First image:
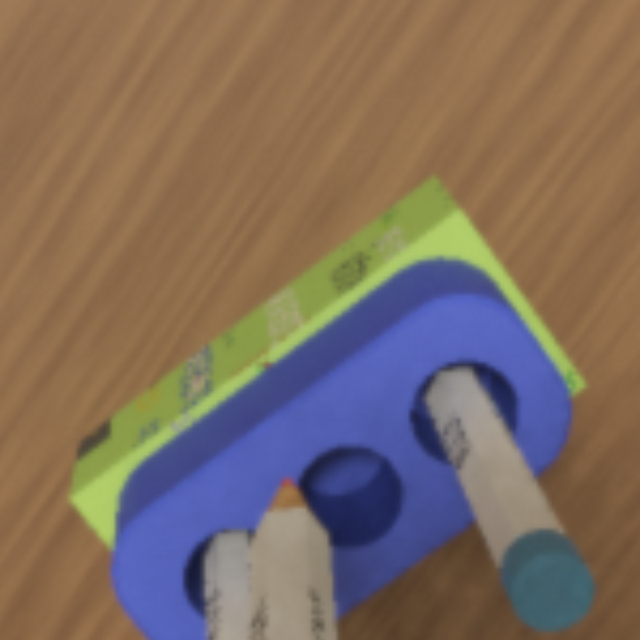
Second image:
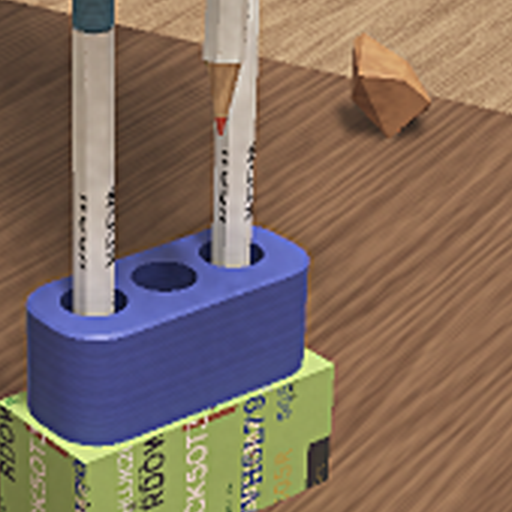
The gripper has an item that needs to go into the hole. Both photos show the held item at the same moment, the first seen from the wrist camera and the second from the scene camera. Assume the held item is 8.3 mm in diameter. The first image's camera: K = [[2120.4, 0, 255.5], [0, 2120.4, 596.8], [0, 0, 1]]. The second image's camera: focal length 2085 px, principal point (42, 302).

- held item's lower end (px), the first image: (287, 481)
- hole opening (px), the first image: (349, 497)
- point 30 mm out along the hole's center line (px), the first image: (369, 573)
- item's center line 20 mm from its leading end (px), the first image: (290, 560)
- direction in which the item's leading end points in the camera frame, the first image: [0.00, -0.46, 0.89]
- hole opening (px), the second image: (164, 276)
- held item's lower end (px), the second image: (220, 134)
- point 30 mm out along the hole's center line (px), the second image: (166, 145)
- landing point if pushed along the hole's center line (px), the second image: (215, 306)
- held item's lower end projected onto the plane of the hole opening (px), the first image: (272, 394)

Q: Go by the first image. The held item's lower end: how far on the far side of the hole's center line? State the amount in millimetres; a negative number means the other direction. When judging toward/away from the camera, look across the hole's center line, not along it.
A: -15.8

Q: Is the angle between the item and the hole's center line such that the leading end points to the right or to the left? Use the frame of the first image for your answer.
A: right

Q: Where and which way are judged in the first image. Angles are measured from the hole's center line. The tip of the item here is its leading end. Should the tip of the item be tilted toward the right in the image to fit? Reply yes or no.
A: no

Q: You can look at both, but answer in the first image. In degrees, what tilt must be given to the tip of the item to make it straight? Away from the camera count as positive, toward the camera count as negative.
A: +7°

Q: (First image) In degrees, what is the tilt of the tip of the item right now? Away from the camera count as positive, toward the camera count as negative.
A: -7°
